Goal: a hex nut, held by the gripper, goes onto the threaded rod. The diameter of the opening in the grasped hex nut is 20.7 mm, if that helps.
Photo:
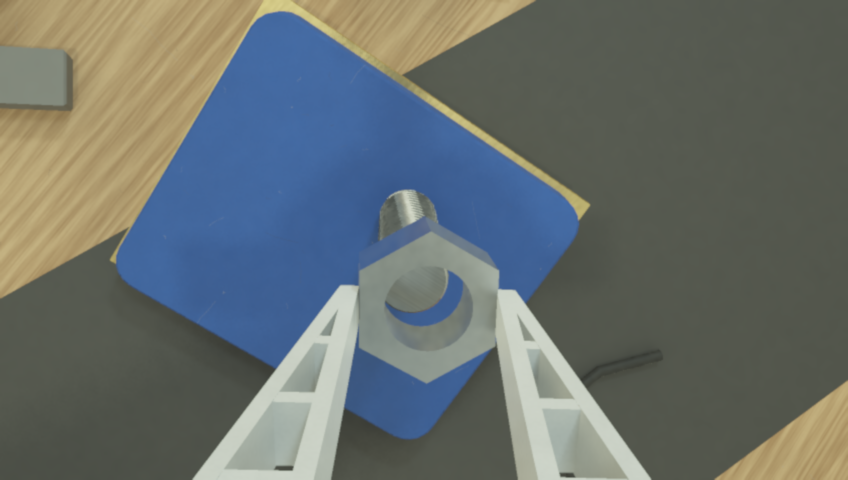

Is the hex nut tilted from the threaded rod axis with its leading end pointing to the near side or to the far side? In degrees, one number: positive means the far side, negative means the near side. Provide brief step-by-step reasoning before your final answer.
Leading end at (422, 287)
10 mm back along its center line: (426, 299)
If it were straight, that would be at (423, 302)
The difference has a component of 2.0 px to the near side
At about 3.88 px/mm, that's 2.0 / 3.88 = 0.5 mm
Its tail end leans asin(0.5 / 10) = 3° that way, so its leading end points to the far side
Final answer: 3

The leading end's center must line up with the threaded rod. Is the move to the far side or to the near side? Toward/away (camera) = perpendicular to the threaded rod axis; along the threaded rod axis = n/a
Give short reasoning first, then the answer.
Leading end at (422, 287), threaded rod at (412, 280)
Gap along the axis ≈ 11.9 mm
Pushed straight on, it lands at (420, 271)
Its miss has a component of 7.8 px to the near side
Scale that way ≈ 3.53 px/mm
Offset = 7.8 / 3.53 = 2.2 mm
Final answer: Far side

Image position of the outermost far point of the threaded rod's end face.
(414, 311)

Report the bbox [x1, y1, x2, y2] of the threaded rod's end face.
[378, 248, 445, 311]

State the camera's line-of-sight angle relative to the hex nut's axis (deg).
18°

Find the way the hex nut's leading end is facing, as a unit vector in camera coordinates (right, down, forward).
[-0.10, -0.25, 0.96]
